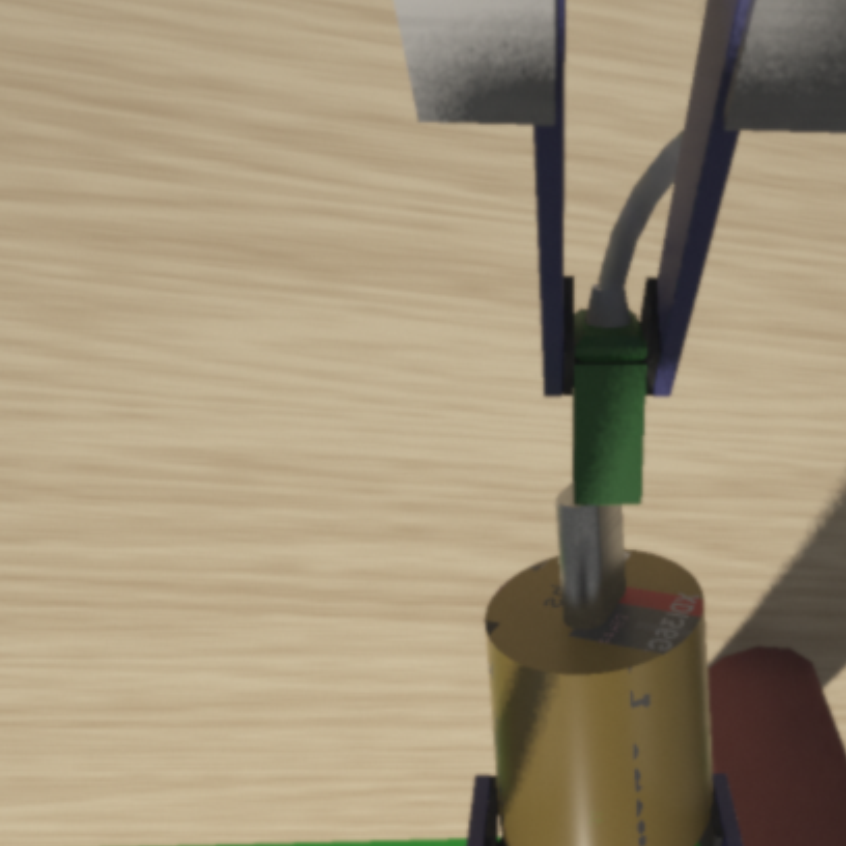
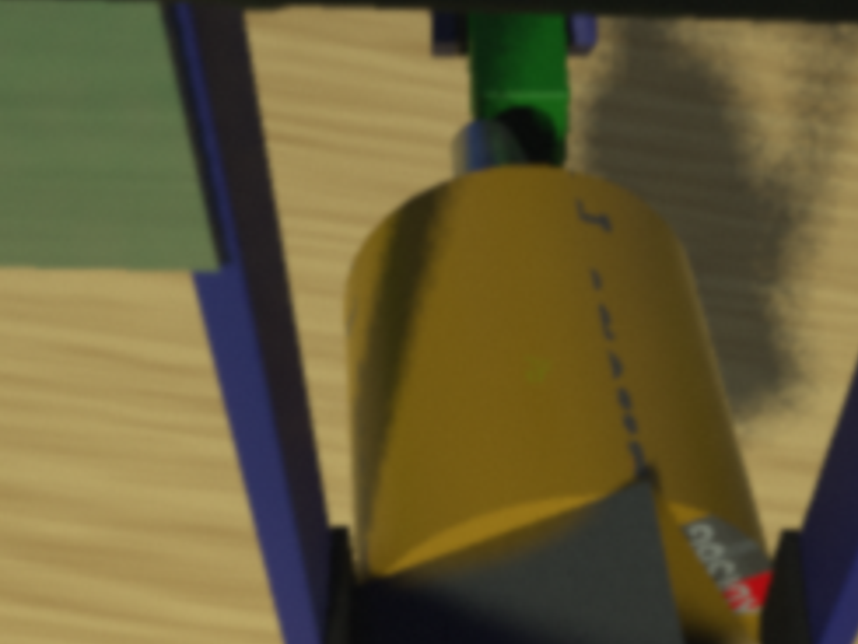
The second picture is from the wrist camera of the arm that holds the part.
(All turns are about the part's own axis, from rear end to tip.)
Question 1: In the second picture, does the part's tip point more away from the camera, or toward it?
Away

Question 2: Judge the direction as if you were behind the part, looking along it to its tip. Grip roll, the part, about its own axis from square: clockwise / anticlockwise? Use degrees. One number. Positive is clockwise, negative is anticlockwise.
-25
